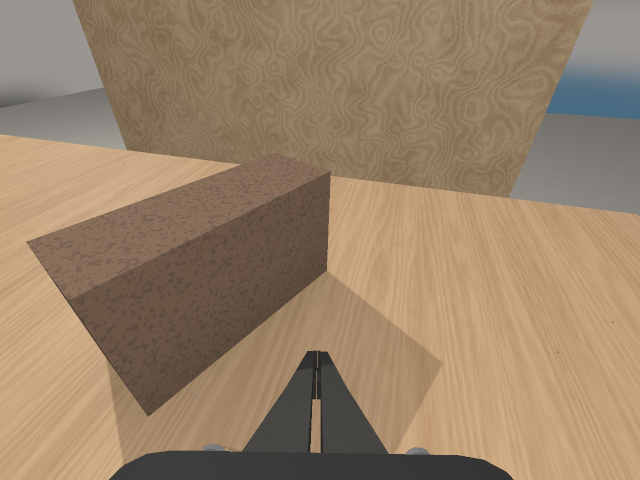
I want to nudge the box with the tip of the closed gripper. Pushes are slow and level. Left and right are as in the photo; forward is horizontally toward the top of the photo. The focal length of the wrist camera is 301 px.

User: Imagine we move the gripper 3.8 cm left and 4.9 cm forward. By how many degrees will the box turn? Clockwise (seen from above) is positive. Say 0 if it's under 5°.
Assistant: -18

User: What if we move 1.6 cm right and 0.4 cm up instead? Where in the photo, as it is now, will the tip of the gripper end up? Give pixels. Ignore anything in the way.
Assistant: [352, 353]
